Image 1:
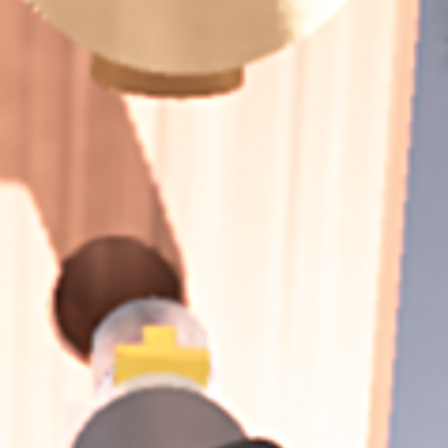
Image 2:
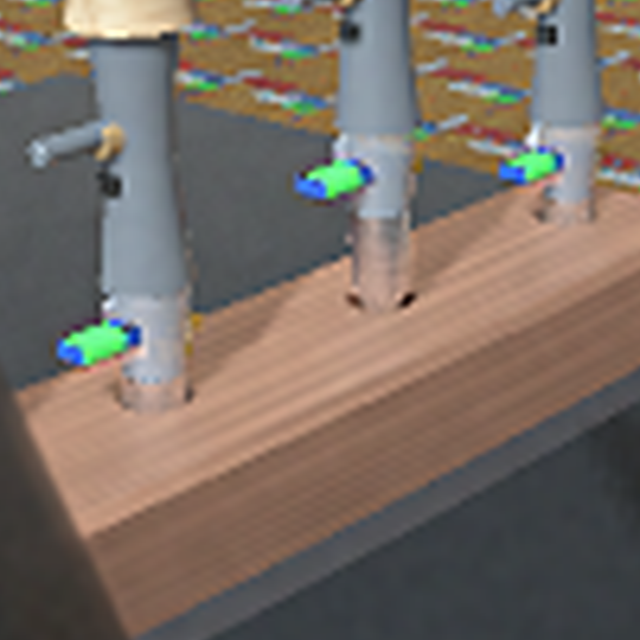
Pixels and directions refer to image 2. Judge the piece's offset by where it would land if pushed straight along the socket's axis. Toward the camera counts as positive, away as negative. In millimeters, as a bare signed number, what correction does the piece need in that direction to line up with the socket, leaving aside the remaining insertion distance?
-2.8
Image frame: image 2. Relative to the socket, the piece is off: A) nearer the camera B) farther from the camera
A
